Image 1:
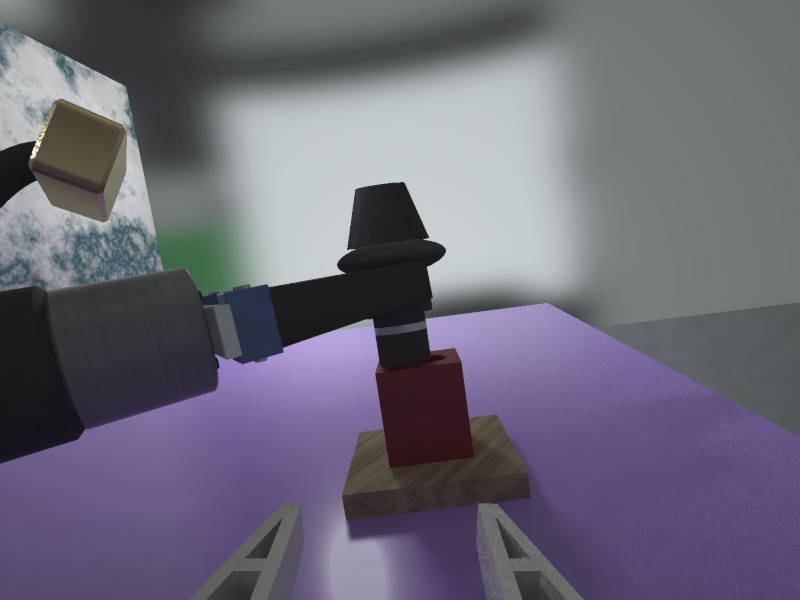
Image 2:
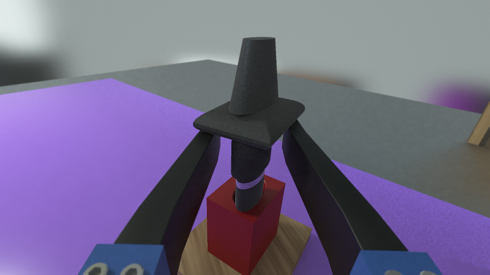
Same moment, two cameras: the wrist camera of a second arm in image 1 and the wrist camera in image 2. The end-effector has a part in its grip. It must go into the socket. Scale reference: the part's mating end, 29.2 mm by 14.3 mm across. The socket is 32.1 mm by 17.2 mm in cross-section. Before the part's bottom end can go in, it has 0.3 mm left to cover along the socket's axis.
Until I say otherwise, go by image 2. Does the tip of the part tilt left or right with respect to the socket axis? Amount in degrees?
Right, 1°
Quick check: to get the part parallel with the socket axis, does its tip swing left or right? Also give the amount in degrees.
Left, 1°
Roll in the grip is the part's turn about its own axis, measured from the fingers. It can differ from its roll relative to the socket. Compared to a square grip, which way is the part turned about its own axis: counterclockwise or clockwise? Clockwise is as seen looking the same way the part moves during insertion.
Clockwise
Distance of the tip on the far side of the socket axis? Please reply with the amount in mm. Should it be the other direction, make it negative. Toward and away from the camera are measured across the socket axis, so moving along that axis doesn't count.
-8.5
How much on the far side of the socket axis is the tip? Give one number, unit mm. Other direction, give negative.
-8.5
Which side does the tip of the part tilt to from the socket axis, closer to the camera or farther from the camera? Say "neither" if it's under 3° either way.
neither
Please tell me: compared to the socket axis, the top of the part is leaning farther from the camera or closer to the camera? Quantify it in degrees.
Farther, 1°
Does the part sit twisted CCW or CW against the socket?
It sits twisted 4° CCW.
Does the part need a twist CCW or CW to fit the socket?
It needs a 4° twist CW.
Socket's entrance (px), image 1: x=418, y=360
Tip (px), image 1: x=405, y=363
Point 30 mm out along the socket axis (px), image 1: x=411, y=308
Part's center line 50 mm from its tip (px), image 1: x=393, y=275
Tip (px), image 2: x=249, y=198
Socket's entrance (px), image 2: x=250, y=190
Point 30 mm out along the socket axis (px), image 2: x=253, y=153
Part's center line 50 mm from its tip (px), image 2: x=253, y=130
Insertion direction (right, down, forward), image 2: [-0.06, 0.89, 0.46]
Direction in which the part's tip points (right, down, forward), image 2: [-0.04, 0.89, 0.45]
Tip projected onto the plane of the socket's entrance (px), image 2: x=249, y=198
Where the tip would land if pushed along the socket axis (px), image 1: x=405, y=363
